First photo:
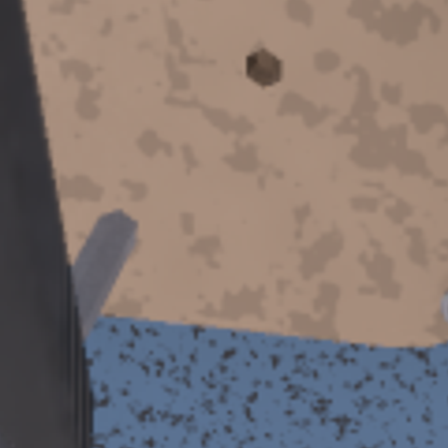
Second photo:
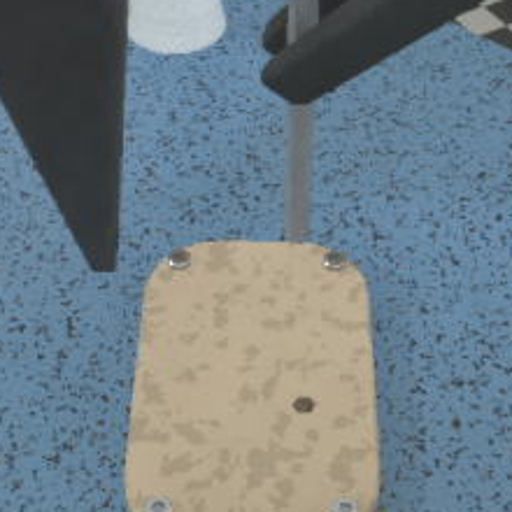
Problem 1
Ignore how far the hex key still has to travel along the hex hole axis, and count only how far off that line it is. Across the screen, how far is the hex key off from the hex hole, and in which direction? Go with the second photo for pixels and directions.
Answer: 1.8 mm to the left
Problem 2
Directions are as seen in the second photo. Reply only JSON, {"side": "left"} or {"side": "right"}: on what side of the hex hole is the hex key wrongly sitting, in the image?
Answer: {"side": "left"}
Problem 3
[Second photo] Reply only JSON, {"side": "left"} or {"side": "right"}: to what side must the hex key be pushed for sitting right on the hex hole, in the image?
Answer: {"side": "right"}
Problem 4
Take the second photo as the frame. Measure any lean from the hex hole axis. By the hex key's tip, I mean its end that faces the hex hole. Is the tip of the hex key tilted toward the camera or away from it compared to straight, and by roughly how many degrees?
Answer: Away from the camera, 4°
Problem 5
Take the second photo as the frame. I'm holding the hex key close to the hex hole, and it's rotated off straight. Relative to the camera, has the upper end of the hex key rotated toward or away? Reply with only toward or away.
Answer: toward
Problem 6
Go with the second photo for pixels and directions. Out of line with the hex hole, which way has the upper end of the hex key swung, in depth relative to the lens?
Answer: Toward the lens
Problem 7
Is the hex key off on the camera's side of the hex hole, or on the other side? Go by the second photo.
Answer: the other side
